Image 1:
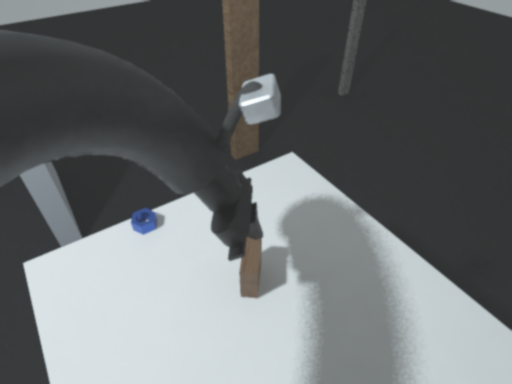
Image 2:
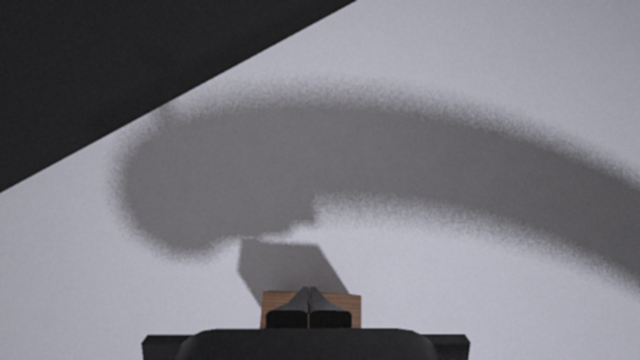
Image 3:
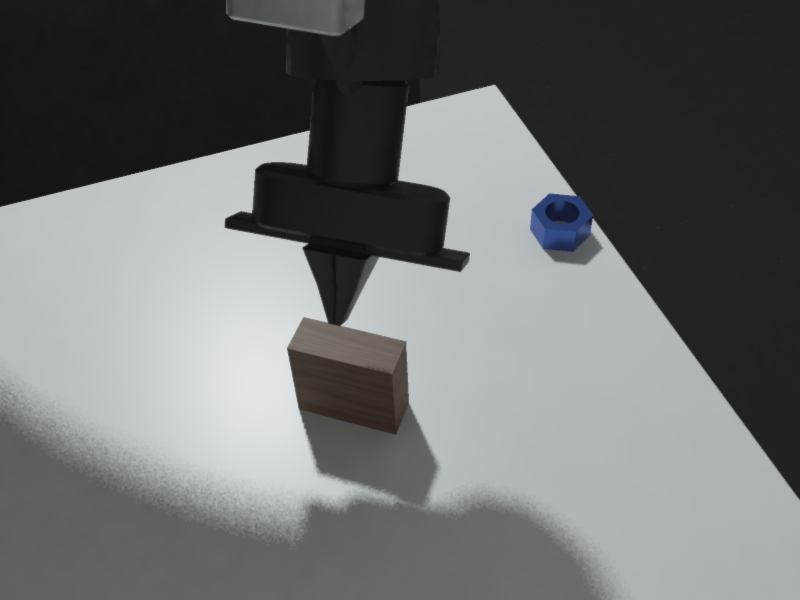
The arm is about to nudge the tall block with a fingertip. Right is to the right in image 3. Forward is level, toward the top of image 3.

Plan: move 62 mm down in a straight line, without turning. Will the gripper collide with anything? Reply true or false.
true
